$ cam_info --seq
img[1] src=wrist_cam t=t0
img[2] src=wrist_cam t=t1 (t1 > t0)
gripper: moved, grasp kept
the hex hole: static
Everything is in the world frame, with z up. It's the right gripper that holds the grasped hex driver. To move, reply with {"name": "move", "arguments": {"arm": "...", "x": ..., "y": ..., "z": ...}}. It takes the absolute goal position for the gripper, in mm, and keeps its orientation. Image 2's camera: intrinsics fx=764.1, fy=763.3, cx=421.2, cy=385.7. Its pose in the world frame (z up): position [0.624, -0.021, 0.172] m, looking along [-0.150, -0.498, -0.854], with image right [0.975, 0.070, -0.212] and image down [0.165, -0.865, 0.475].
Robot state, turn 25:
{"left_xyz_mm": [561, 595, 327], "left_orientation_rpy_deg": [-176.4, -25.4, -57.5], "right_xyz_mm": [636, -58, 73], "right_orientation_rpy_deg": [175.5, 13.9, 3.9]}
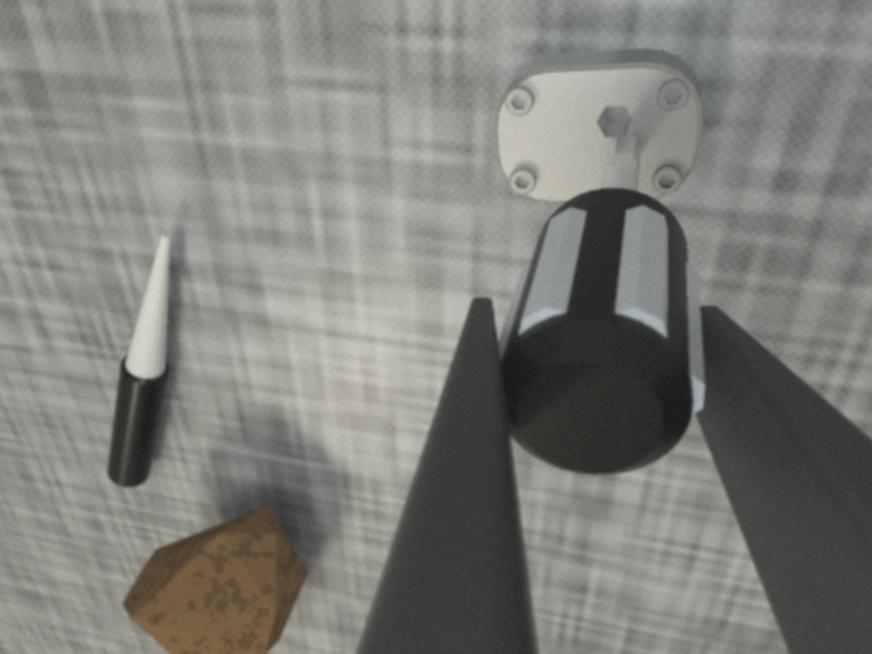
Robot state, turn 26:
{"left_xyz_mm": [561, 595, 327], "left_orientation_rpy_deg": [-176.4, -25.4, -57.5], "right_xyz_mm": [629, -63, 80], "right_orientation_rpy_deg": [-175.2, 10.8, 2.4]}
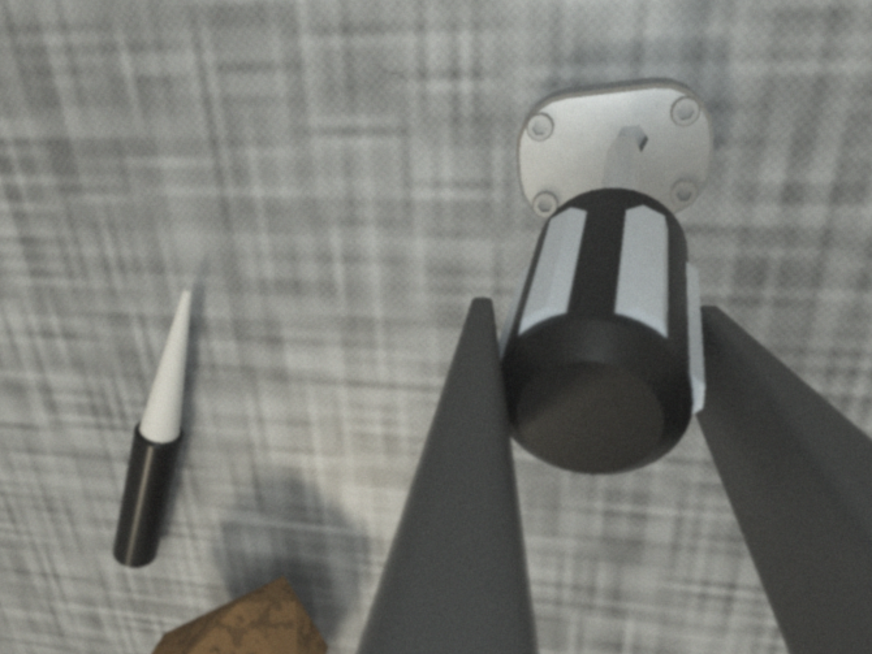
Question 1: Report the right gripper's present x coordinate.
629 mm

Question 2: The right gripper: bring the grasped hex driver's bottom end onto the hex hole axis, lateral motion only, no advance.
{"name": "move", "arguments": {"arm": "right", "x": 630, "y": -63, "z": 80}}
